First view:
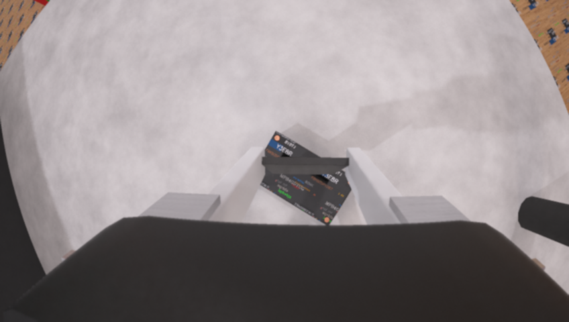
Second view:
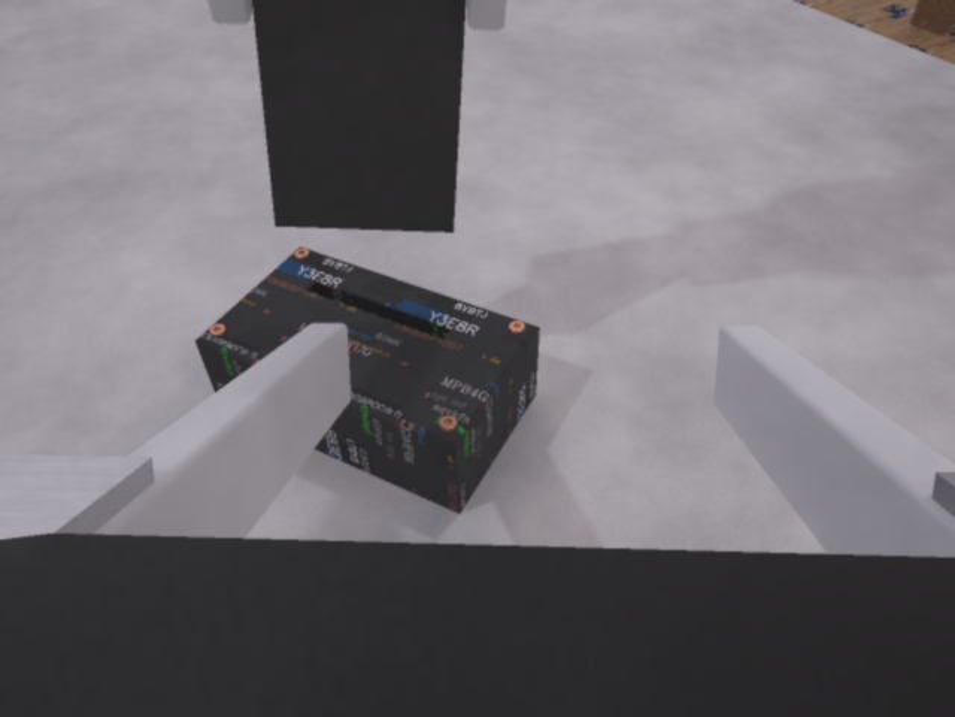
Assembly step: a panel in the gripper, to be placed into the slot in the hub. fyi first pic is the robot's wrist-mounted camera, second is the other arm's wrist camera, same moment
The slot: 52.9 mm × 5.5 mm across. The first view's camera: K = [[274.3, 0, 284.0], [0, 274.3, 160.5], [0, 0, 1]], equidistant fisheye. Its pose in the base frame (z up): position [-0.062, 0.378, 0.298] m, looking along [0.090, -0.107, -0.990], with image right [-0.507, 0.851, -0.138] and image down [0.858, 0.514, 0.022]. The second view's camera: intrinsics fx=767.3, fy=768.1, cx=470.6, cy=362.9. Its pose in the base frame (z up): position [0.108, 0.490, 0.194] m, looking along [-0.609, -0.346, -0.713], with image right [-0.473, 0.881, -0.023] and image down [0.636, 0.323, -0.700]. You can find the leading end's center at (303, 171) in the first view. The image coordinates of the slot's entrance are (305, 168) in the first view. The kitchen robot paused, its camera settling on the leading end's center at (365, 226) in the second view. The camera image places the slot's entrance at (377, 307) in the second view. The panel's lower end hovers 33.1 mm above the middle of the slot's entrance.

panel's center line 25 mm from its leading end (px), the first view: (303, 168)
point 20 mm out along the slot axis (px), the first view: (303, 169)
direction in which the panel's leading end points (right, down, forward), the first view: [0.05, 0.12, 0.99]
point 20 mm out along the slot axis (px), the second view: (370, 259)
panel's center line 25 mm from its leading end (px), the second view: (363, 144)
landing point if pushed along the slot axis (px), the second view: (378, 310)
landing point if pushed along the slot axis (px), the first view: (305, 169)

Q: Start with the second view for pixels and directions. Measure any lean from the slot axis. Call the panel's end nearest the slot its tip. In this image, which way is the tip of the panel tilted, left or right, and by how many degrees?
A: Left, 6 degrees

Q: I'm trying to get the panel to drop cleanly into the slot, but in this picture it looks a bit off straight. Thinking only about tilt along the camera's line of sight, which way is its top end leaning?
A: Away from the camera

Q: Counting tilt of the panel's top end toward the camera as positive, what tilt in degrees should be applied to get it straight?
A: 7°

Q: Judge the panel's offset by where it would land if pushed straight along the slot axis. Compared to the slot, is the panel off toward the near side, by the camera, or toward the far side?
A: Toward the near side, 1 mm.

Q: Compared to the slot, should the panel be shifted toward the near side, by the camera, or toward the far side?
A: Toward the far side, 1 mm.

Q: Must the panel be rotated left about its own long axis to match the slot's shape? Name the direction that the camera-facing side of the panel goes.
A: yes

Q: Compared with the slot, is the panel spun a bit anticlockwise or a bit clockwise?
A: anticlockwise

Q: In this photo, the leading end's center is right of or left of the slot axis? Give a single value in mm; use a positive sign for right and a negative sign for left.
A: 0

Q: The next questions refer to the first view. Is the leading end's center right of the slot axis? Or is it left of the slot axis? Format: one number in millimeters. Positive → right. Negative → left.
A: 0
